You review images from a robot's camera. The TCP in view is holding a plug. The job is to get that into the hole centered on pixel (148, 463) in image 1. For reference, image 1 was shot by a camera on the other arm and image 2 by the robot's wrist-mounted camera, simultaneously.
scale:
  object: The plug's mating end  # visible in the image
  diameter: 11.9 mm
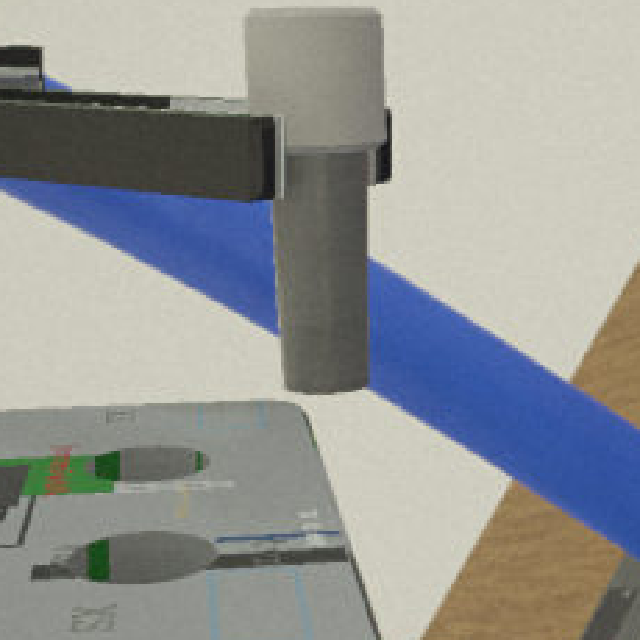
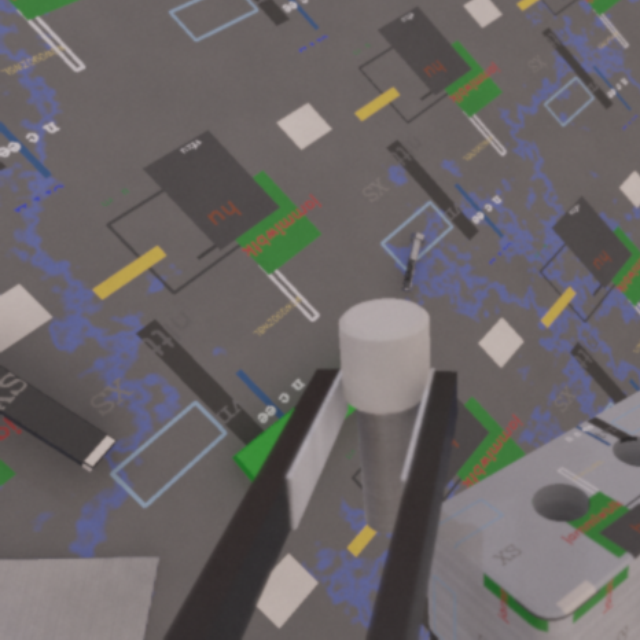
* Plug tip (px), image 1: (326, 384)
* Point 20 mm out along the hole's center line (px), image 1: (141, 273)
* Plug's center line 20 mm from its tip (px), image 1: (320, 225)
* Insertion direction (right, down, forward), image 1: [-0.01, 0.98, 0.19]
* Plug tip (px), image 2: (391, 514)
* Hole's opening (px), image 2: (561, 502)
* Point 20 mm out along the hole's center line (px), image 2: (565, 421)
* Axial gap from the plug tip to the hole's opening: 0.3 mm
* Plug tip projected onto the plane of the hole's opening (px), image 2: (391, 516)
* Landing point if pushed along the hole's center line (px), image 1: (326, 387)
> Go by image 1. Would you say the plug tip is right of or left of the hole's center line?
Right
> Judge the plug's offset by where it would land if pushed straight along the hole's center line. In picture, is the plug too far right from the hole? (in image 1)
Yes
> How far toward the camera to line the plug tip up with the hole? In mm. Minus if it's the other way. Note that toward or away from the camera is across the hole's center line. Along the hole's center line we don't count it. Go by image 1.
30.0
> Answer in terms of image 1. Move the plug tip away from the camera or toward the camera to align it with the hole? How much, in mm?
Toward, 30.0 mm
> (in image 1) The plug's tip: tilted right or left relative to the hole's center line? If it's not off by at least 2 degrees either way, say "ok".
ok
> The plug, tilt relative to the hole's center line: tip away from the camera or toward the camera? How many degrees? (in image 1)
Toward, 1 degree
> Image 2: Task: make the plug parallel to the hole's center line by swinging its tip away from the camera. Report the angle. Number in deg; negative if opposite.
-2
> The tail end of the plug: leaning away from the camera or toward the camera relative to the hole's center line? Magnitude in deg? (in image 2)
Toward, 2 degrees
